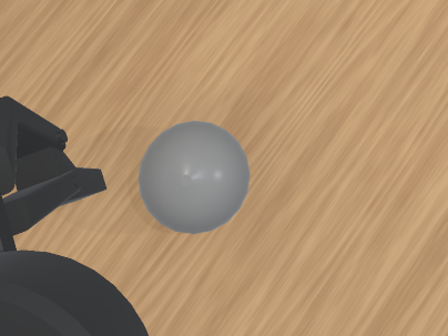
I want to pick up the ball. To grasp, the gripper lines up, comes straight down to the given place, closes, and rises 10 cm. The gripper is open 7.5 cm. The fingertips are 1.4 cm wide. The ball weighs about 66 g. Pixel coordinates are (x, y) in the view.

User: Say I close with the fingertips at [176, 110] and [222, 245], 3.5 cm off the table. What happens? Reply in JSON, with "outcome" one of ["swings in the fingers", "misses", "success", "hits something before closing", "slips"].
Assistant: {"outcome": "success"}
